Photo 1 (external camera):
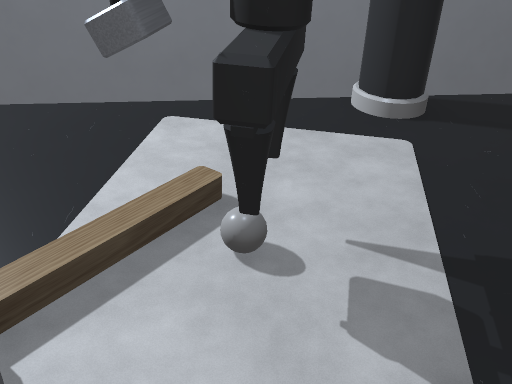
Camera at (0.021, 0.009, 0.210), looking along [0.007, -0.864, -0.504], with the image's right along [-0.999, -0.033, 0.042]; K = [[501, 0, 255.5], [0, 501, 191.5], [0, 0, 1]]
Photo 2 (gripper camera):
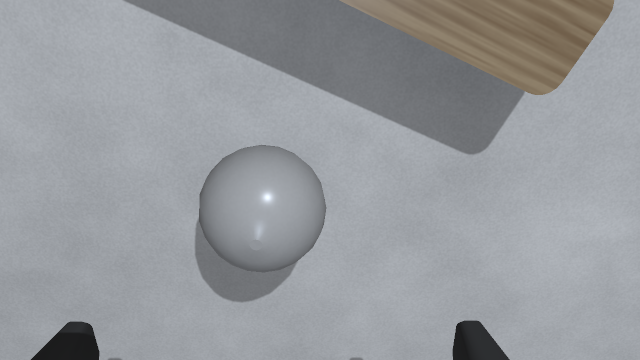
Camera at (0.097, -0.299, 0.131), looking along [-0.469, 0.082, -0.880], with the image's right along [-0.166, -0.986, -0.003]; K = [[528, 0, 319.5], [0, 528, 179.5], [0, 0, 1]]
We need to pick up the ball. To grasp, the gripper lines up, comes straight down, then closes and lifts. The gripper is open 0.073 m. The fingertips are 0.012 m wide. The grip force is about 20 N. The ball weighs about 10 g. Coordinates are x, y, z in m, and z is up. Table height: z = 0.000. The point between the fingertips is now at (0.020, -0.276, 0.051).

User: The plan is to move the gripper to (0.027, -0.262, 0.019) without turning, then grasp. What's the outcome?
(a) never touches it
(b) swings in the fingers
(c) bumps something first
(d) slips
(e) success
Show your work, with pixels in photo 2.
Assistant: Open fingertips: (80, 232) and (367, 230)
Their height above the table: 0.019 m
Way in: clear.
The fingers overlap it by 0.013 m from their tips.
Width at the pads: 0.030 m
Once gripped, the pads press on it about 15° from head-on.
Weight: about 10 g
Center of mass: (262, 208), 0.005 m horizontally from the middle of where it's gripped
The pads can hold that.
Answer: e
